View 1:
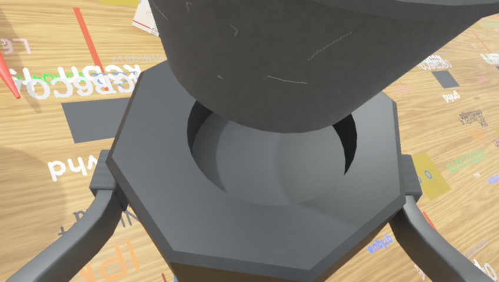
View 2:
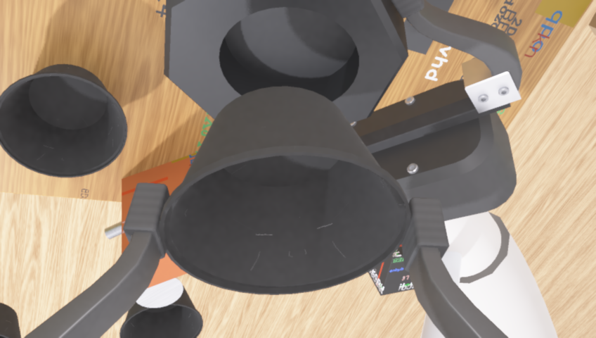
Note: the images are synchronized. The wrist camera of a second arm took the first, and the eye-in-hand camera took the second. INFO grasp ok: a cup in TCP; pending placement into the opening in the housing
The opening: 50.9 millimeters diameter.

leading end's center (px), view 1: (268, 51)
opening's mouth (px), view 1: (271, 126)
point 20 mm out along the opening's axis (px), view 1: (278, 82)
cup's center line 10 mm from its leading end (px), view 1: (280, 14)
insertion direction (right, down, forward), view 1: [-0.02, 0.54, 0.84]
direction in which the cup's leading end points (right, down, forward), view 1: [-0.20, 0.57, 0.80]
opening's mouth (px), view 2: (289, 65)
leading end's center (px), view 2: (279, 142)
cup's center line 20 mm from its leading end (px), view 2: (283, 188)
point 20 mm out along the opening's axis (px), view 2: (286, 107)
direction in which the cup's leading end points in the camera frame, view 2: [-0.07, -0.75, 0.66]
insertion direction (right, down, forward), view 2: [0.04, -0.84, 0.54]
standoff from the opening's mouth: 32.1 mm
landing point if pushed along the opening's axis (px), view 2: (284, 72)
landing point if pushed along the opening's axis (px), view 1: (260, 131)

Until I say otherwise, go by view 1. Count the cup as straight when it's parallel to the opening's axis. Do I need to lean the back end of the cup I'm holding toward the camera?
Yes.

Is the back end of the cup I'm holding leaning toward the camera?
No.

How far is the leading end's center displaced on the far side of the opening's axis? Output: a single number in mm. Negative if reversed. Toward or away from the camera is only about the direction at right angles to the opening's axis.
-1.9

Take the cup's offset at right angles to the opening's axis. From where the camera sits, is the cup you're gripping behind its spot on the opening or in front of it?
In front

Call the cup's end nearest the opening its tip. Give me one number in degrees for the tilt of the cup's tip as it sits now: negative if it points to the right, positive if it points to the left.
+10°

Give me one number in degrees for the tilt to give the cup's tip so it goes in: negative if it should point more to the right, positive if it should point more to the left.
-10°

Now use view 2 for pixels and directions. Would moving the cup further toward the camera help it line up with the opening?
Yes

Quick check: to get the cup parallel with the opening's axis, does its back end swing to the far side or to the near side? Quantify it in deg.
9° to the far side

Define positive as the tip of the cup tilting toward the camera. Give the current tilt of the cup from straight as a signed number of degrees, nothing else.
-9
